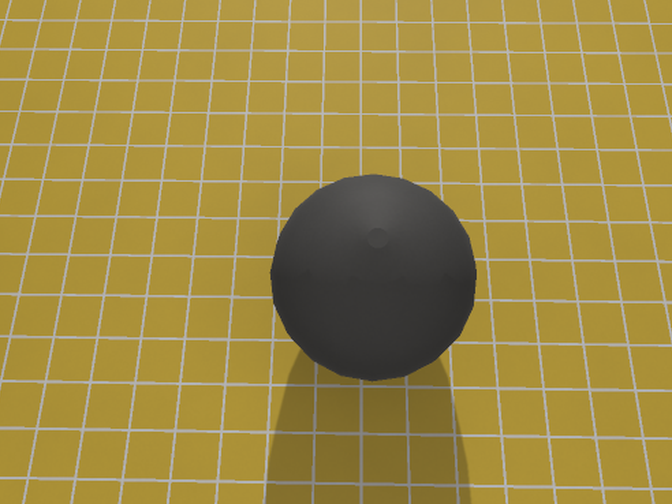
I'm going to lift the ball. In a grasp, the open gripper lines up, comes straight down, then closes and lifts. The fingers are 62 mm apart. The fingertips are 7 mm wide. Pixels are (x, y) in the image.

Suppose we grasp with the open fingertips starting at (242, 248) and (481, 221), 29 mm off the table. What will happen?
It's held firmly, and lifts cleanly.
